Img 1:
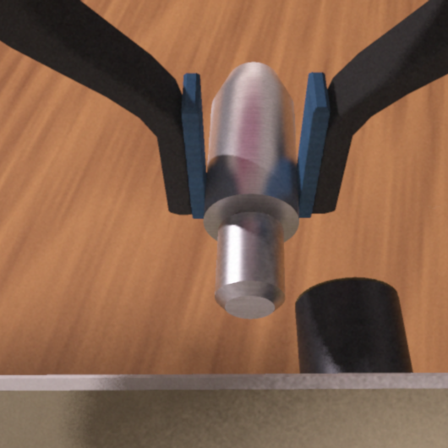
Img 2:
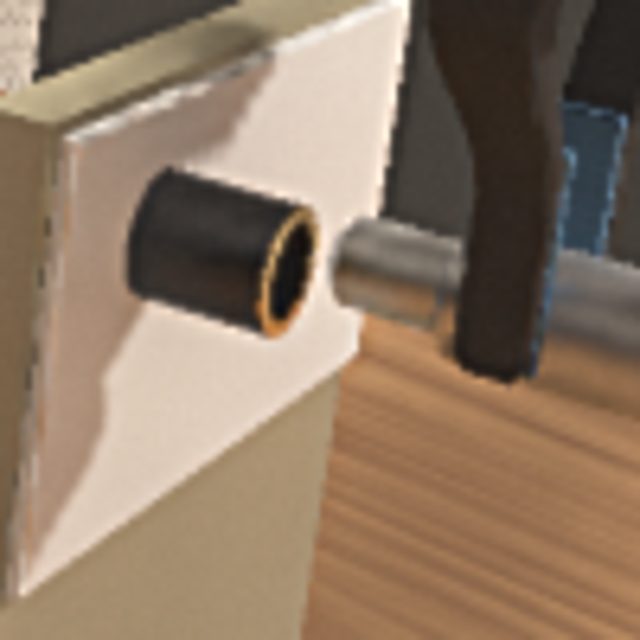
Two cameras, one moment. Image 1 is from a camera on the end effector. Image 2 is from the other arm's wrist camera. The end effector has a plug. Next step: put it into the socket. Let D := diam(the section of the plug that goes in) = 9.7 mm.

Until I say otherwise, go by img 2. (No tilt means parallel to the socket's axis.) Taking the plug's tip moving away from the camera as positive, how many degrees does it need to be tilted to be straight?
-2°

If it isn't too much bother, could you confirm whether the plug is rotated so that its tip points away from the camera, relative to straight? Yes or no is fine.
Yes

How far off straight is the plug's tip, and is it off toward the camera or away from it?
2°, away from the camera

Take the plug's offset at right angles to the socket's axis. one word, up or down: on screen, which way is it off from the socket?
up

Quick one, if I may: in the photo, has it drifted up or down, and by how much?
Up, 3.0 mm

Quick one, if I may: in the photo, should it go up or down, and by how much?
Down, 3.0 mm

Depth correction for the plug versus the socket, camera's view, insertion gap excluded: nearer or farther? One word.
nearer

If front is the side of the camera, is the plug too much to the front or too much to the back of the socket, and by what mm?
Too much to the back, 12.5 mm.
